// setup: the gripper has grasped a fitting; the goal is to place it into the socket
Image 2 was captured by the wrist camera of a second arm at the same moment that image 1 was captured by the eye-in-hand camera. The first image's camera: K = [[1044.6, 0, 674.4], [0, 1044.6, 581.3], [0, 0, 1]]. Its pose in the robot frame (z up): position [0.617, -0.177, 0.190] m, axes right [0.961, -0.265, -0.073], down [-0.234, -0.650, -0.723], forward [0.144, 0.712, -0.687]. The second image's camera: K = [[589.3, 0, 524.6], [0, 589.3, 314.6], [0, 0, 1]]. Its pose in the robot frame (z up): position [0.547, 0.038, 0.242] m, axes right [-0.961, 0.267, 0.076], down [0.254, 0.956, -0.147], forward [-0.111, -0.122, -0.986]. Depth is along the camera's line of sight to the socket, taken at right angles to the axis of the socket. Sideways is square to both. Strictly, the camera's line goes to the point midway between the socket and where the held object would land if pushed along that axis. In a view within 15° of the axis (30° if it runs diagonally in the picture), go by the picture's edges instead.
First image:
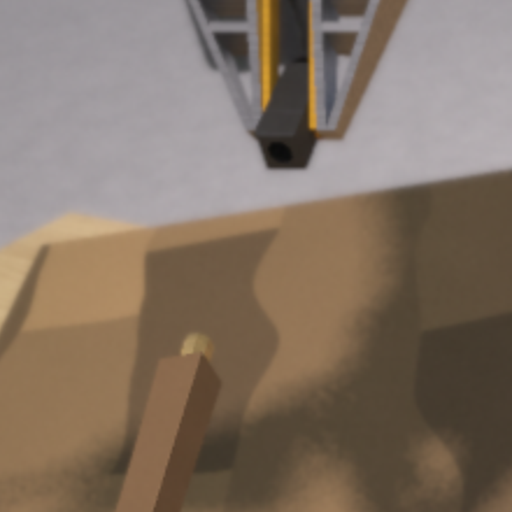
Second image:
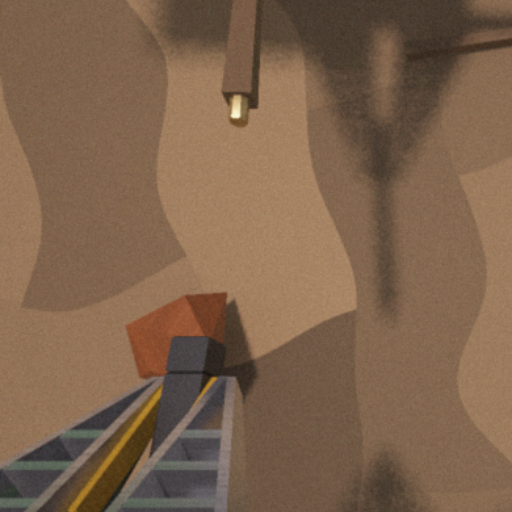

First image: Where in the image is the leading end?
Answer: x=199, y=343

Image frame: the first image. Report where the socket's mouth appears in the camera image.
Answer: x=280, y=152

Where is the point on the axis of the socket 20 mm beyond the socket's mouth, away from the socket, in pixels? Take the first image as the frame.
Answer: x=250, y=222

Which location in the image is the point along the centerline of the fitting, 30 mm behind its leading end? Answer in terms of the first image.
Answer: x=150, y=504

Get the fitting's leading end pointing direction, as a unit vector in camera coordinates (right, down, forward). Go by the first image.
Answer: [-0.07, -0.79, 0.60]

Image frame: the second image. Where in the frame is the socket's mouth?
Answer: x=200, y=340

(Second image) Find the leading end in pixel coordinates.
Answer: x=238, y=122

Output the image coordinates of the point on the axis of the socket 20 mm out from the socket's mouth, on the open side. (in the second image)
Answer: x=217, y=243

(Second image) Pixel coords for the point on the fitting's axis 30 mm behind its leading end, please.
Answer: x=247, y=11

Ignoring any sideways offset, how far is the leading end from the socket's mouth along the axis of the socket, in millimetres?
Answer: 48.6 mm

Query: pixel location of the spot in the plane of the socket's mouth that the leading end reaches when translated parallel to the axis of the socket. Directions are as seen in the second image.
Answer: x=200, y=340

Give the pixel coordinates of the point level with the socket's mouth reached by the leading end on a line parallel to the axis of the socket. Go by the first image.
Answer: x=280, y=153

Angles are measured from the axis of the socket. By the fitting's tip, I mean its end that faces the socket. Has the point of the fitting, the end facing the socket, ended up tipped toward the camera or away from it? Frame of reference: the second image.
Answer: Toward the camera

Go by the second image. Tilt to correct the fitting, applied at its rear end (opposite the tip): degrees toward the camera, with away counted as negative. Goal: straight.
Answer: 2°

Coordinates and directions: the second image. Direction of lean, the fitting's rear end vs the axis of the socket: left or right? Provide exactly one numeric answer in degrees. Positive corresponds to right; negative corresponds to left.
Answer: -4

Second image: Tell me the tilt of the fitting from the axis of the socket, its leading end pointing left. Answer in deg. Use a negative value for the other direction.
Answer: -4

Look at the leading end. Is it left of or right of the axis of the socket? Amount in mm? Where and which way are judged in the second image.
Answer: 0.0 mm

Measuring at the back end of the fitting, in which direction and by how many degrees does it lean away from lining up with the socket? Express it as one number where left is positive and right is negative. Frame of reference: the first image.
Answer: -4°

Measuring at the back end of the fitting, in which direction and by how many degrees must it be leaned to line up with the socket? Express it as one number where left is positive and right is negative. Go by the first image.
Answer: +4°
